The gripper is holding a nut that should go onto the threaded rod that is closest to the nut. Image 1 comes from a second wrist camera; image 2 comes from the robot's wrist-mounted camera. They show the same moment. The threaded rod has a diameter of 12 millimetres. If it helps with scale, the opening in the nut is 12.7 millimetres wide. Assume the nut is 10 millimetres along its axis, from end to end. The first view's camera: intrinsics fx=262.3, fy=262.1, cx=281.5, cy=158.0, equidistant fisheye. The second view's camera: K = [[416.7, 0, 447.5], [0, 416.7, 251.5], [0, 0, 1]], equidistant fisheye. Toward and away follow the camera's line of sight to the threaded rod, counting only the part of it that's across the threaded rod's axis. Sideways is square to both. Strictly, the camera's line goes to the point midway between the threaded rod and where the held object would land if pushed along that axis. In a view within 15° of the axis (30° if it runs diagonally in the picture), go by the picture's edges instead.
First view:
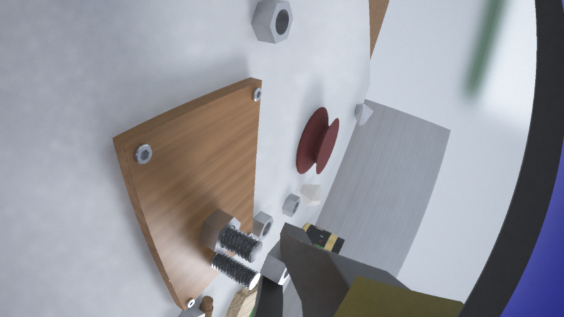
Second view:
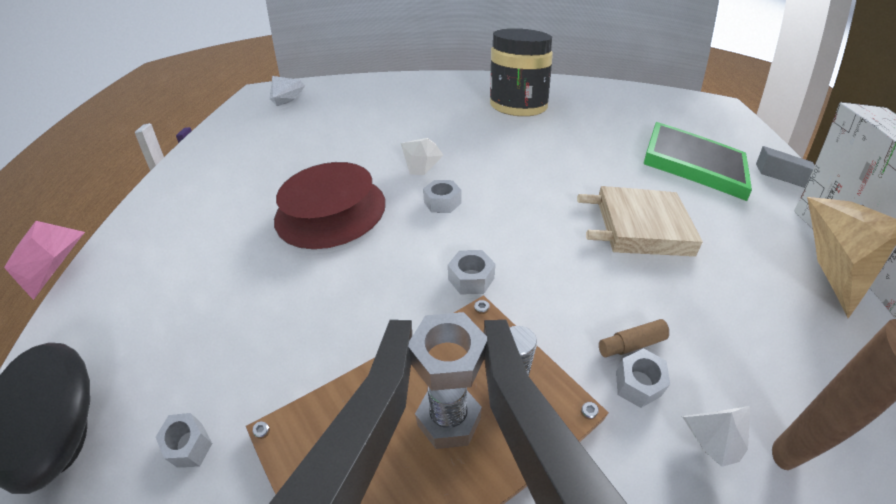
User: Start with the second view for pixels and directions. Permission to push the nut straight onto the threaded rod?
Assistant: Not yet. Swing the nut's tail end 2° further from the camera, pivoting on its leading end. Shift the nut 0.6 mm to the left and 5.2 mm nearer to the camera. Then guide it straight on.
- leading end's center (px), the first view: (272, 257)
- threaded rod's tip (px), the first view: (256, 252)
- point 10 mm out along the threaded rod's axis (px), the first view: (275, 262)
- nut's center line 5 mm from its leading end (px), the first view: (281, 262)
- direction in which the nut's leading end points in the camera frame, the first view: [-0.85, -0.37, 0.37]
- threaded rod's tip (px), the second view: (447, 386)
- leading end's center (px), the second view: (447, 360)
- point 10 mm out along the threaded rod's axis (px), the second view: (446, 369)
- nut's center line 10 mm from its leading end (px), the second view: (447, 342)
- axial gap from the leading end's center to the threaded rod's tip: 6.6 mm
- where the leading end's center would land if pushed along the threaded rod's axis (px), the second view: (448, 372)
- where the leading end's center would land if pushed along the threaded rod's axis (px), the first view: (260, 251)

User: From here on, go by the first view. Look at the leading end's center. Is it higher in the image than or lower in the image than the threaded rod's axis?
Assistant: higher
